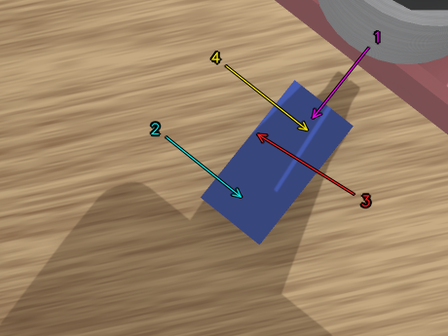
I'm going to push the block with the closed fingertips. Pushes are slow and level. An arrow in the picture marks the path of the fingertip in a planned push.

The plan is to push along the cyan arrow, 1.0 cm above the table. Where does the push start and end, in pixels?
From (166, 137) to (240, 196)

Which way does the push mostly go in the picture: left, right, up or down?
right

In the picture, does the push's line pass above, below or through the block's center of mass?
Below it

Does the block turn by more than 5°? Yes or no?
Yes
